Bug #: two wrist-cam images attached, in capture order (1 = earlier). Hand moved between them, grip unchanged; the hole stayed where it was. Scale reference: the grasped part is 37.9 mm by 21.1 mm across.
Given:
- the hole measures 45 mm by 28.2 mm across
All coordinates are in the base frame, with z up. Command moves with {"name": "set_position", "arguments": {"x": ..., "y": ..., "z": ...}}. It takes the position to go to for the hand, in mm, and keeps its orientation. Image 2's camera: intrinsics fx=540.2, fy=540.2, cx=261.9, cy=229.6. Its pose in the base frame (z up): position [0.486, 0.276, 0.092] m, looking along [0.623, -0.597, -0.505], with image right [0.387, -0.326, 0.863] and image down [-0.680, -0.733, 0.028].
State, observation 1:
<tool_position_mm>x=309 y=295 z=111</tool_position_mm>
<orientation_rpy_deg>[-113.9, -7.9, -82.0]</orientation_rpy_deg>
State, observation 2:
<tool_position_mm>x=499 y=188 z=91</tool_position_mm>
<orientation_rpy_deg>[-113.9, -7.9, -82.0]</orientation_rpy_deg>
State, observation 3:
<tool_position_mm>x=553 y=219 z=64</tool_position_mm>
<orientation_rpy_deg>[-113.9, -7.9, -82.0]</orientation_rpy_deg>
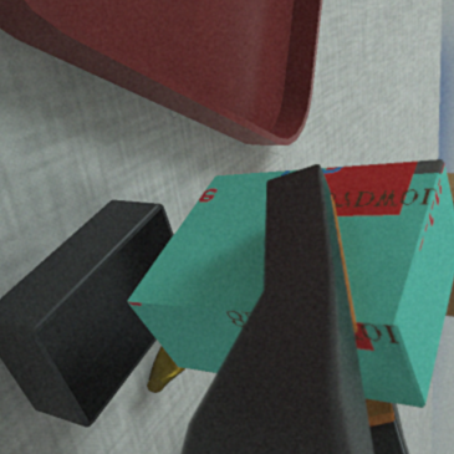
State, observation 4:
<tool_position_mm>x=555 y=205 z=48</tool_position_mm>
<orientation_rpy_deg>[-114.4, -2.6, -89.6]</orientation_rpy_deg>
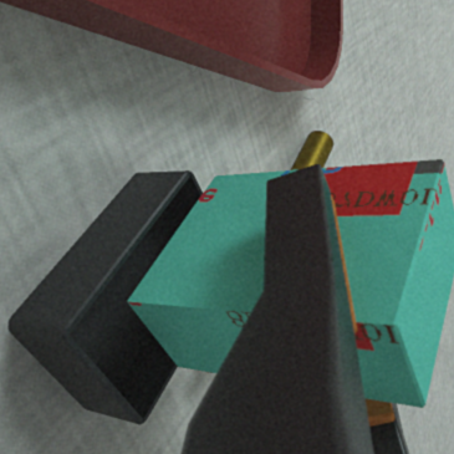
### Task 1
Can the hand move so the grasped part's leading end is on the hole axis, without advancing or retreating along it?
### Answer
{"name": "set_position", "arguments": {"x": 547, "y": 205, "z": 48}}

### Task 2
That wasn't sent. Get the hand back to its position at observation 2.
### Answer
{"name": "set_position", "arguments": {"x": 499, "y": 188, "z": 91}}
